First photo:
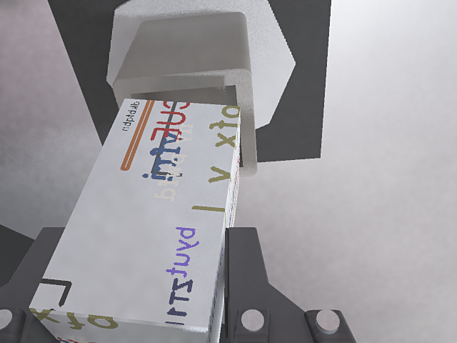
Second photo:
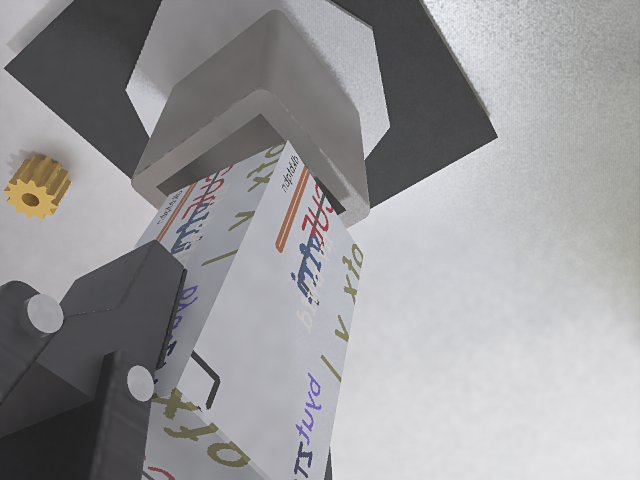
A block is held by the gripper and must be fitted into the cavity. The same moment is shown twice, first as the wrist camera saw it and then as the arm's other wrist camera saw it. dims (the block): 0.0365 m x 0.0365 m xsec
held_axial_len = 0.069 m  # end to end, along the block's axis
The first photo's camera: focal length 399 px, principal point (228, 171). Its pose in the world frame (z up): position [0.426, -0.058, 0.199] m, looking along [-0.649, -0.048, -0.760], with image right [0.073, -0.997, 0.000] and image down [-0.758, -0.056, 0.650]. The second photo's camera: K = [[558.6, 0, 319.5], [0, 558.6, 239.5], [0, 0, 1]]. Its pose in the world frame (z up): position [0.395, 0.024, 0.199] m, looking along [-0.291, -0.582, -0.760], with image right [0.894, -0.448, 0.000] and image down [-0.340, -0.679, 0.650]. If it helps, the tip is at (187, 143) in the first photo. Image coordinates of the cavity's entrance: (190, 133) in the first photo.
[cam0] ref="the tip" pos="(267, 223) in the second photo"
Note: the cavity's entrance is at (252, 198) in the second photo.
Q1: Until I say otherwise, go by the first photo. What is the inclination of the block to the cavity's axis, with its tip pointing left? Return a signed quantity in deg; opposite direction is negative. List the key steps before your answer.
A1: Tip at (187, 143)
50 mm back along its center line: (152, 275)
If it were straight, that would be at (171, 262)
The difference has a component of 17.6 px left
At about 3.93 px/mm, that's 17.6 / 3.93 = 4.5 mm
Its rear end leans asin(4.5 / 50) = 5° that way, so its tip points right
=> -5
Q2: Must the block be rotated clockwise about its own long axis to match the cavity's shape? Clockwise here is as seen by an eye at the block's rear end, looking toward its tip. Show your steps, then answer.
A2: Across its tip, its midline runs from (137, 139) to (238, 147)
Matched to the cavity, that would run from (138, 143) to (238, 143)
So it's rolled about 5° clockwise
=> No
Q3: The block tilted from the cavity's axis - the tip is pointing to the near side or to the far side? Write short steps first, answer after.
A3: If it were straight, the block would be seen about 37° from end-on
It's seen about 46° from end-on
Its rear end leans 46 - 37 = 9° to the far side, so its tip points to the near side
=> Near side
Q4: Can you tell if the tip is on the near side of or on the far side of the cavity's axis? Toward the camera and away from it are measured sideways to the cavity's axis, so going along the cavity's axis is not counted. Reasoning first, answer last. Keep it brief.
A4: The first photo: tip at (187, 143), cavity at (190, 133)
The second photo: tip at (267, 223), cavity at (252, 198)
Let g be the gap along the axis, d the offset away from the first photo's camera, and s the offset to the right in the first photo
s ≈ -0.8 mm
In the first photo it looks 3.7 mm out along the axis: 0.58 g + 0.81 d = 3.7
In the second photo it looks 4.6 mm across the axis (right is positive): -0.84 d + 0.54 s = 4.6
Solving: g = 14.7 mm, d = -6.0 mm
=> Near side
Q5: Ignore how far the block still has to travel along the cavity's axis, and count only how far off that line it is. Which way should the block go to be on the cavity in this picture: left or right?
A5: right
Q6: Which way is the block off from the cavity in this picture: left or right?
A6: left
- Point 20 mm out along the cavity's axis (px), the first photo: (186, 166)
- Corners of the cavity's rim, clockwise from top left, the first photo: (130, 93), (235, 85), (243, 167), (153, 173)
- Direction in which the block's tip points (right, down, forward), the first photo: [0.11, -0.74, 0.66]
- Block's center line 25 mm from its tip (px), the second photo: (239, 291)
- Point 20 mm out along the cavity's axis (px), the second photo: (245, 245)
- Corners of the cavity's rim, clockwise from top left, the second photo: (155, 186), (260, 113), (346, 210), (246, 267)
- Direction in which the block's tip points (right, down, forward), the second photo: [0.17, -0.62, 0.77]
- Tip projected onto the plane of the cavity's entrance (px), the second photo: (271, 190)
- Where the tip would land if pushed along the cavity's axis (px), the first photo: (190, 119)
